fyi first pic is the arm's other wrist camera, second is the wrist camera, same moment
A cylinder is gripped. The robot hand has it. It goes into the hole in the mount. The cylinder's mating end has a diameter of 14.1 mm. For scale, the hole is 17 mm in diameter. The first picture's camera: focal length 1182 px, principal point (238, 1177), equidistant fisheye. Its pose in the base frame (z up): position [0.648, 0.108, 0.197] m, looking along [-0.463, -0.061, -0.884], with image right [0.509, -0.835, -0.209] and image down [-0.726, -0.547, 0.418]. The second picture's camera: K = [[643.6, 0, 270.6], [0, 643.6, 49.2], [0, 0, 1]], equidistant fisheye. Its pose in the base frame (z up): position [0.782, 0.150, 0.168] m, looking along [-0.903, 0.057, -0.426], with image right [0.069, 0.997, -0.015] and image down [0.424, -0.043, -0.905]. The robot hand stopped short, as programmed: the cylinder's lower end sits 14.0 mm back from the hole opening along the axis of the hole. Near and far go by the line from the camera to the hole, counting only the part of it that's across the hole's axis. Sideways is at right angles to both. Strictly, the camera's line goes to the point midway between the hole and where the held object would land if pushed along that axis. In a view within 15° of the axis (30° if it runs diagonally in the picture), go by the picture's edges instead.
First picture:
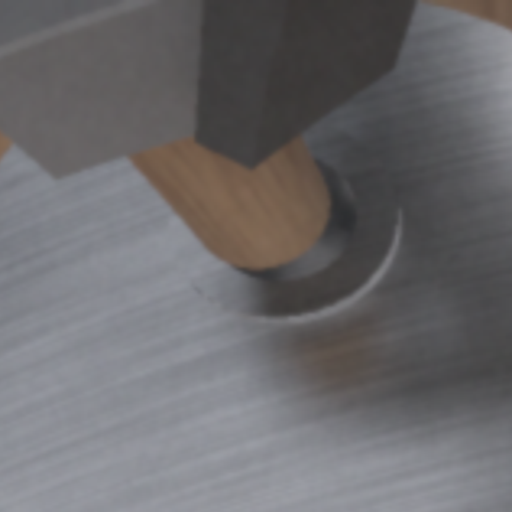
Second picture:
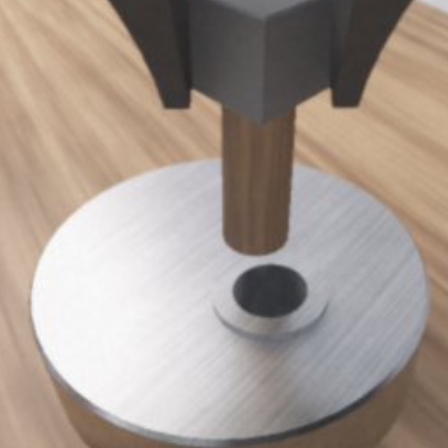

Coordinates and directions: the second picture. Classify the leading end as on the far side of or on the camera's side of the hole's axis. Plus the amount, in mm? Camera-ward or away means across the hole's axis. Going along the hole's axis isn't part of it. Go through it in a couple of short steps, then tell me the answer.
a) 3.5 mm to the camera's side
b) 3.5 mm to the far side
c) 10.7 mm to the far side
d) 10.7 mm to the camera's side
The second picture: leading end at (255, 234), hole at (270, 289)
The first picture: leading end at (260, 209), hole at (281, 216)
Let g be the gap along the axis, d the offset away from the second picture's camera, and s the offset to the right in the second picture
s ≈ -2.8 mm
In the second picture it looks 12.2 mm out along the axis: 0.69 g + 0.73 d + 0.01 s = 12.2
In the first picture it looks 1.6 mm out along the axis: 0.39 g - 0.49 d + 0.78 s = 1.6
Solving: g = 14.1 mm, d = 3.5 mm
=> b

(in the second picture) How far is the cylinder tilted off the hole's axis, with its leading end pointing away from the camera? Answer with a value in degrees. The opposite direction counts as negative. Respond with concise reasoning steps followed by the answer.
If it were straight, the cylinder would be seen about 48° from end-on
It's seen about 48° from end-on
Its rear end leans 48 - 48 = 0°
=> 0

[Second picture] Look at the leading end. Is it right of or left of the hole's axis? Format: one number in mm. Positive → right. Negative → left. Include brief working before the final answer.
Leading end at (255, 234), hole at (270, 289)
Gap along the axis ≈ 14.0 mm
Pushed straight in, it lands at (257, 279)
Its miss has a component of 12.5 px left
Scale that way ≈ 4.45 px/mm
Offset = 12.5 / 4.45 = 2.8 mm
=> -2.8

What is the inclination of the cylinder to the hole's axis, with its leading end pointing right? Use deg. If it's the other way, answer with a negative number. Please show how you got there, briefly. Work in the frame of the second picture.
Leading end at (255, 234)
50 mm back along its center line: (261, 17)
If it were straight, that would be at (247, 16)
The difference has a component of 13.4 px right
At about 5.72 px/mm, that's 13.4 / 5.72 = 2.3 mm
Its rear end leans asin(2.3 / 50) = 3° that way, so its leading end points left
=> -3
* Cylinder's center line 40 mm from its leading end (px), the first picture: (133, 26)
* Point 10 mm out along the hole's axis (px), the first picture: (264, 185)
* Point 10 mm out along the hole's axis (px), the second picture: (269, 258)
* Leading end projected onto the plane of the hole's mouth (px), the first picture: (284, 250)
